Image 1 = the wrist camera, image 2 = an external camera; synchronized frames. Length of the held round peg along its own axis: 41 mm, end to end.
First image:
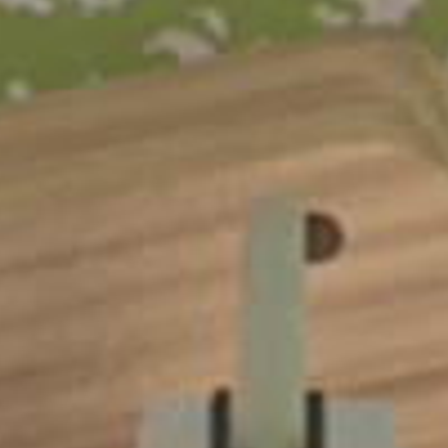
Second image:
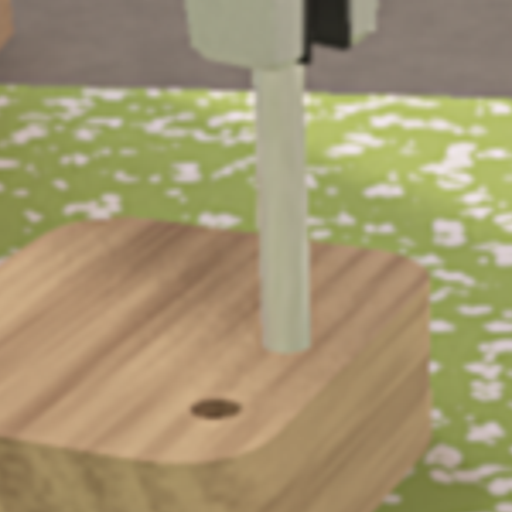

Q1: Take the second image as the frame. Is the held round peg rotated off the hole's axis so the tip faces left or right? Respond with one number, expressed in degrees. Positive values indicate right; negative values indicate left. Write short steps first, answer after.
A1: Tip at [286, 343]
30 mm back along its center line: [278, 79]
If it were straight, that would be at [276, 79]
The difference has a component of 2.0 px right
At about 9.58 px/mm, that's 2.0 / 9.58 = 0.2 mm
Its back end leans asin(0.2 / 30) = 0° that way
Answer: 0
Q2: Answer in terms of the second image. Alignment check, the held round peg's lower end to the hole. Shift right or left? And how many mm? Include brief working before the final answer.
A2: Tip at [286, 343], hole at [216, 408]
Gap along the axis ≈ 8.6 mm
Pushed straight in, it lands at [289, 413]
Its miss has a component of 72.9 px right
Scale that way ≈ 8.9 px/mm
Offset = 72.9 / 8.9 = 8.2 mm
Answer: left, 8.2 mm
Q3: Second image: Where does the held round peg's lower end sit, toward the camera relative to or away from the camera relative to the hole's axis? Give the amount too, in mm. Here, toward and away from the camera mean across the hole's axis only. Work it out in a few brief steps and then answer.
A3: The second image: tip at [286, 343], hole at [216, 408]
The first image: tip at [274, 217], hole at [314, 238]
Let g be the gap along the axis, d the offset away from the second image's camera, and s the offset to the right in the second image
s ≈ 8.2 mm
In the second image it looks 6.8 mm out along the axis: 0.91 g + 0.42 d - 0.01 s = 6.8
In the first image it looks -3.4 mm across the axis (right is positive): -0.78 d - 0.62 s = -3.4
Solving: g = 8.6 mm, d = -2.2 mm
Answer: toward, 2.2 mm
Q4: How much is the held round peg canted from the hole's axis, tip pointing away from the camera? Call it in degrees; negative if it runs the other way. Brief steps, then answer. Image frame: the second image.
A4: If it were straight, the held round peg would be seen about 67° from end-on
It's seen about 67° from end-on
Its back end leans 67 - 67 = 0°
Answer: 0
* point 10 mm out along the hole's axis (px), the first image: [315, 299]
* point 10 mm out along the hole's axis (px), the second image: [211, 326]
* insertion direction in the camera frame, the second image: [-0.02, 0.88, 0.48]
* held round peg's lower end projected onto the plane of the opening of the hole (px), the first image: [275, 166]
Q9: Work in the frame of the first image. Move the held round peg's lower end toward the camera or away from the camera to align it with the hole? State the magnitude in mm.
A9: away, 7.7 mm
